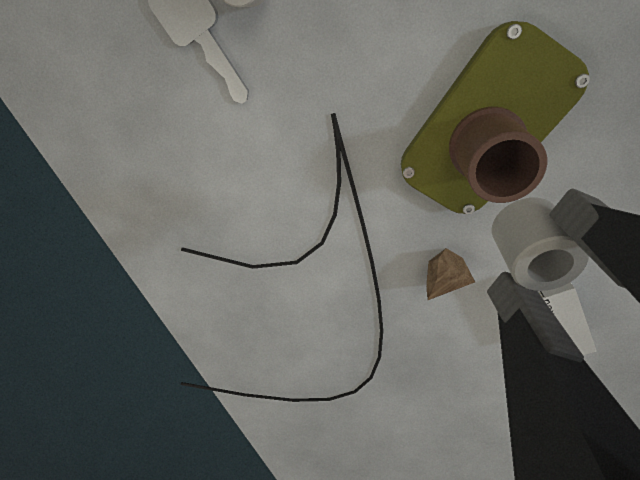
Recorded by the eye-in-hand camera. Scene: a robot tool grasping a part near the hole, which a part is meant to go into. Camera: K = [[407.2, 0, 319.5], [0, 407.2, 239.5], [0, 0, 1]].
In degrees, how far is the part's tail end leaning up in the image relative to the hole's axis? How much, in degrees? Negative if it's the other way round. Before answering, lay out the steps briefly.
Leading end at (524, 224)
10 mm back along its center line: (538, 246)
If it were straight, that would be at (536, 242)
The difference has a component of 4.2 px down in the image
At about 3.4 px/mm, that's 4.2 / 3.4 = 1.2 mm
Its tail end leans asin(1.2 / 10) = 7° that way, so its leading end points up in the image
Answer: -7

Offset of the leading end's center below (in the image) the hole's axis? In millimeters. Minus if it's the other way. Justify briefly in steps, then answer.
Leading end at (524, 224), hole at (507, 169)
Gap along the axis ≈ 40.1 mm
Pushed straight in, it lands at (489, 173)
Its miss has a component of 5.2 px down in the image
Scale that way ≈ 2.65 px/mm
Offset = 5.2 / 2.65 = 2.0 mm
Answer: 2.0
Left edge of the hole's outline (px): (476, 168)
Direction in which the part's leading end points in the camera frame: [0.04, -0.61, 0.79]
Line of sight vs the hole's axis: 27°
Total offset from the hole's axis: 6.1 mm
